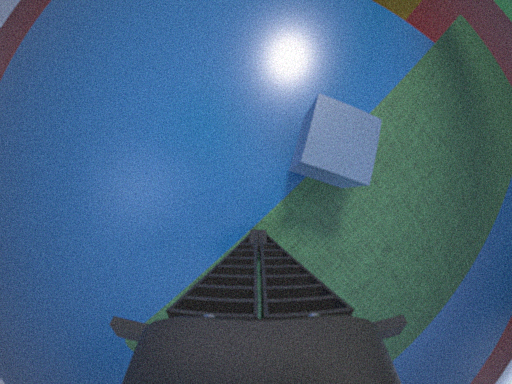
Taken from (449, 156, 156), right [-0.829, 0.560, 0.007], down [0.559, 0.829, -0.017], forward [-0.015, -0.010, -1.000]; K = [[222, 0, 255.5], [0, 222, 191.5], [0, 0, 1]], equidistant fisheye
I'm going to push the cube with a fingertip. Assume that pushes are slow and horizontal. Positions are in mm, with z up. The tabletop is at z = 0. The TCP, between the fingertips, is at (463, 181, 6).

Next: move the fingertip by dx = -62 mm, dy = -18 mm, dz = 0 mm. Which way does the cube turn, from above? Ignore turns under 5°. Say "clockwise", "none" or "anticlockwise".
none
